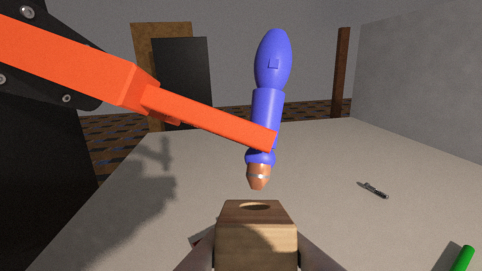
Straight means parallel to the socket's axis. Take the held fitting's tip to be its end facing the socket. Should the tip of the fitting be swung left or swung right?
It should be swung right.
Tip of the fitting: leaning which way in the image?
Left
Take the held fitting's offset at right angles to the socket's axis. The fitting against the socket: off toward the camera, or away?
away
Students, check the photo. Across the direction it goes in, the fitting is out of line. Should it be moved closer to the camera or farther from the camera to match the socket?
Closer
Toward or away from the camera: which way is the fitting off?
Away from the camera
